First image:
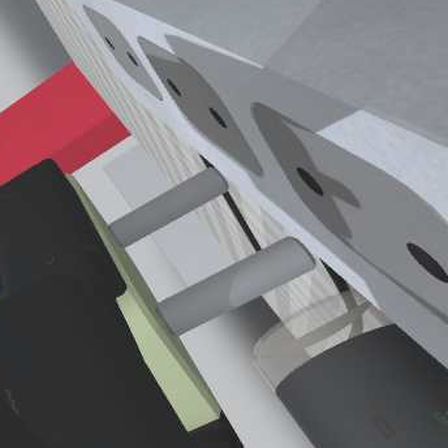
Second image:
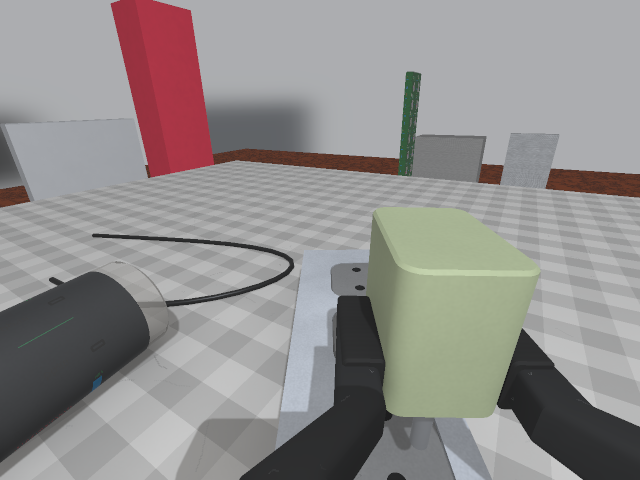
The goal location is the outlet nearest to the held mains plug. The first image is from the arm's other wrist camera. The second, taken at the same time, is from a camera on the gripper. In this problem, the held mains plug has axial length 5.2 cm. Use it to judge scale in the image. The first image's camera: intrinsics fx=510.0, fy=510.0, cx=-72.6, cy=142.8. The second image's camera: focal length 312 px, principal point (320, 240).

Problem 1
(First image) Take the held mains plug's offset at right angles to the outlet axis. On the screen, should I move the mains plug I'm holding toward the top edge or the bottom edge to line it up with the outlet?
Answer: bottom
